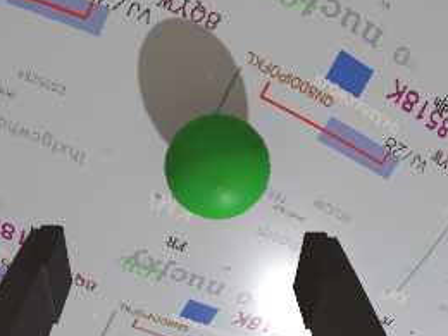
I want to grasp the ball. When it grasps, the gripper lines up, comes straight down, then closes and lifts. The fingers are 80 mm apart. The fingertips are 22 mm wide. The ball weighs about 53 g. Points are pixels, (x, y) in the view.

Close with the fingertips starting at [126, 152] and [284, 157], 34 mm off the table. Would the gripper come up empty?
No.
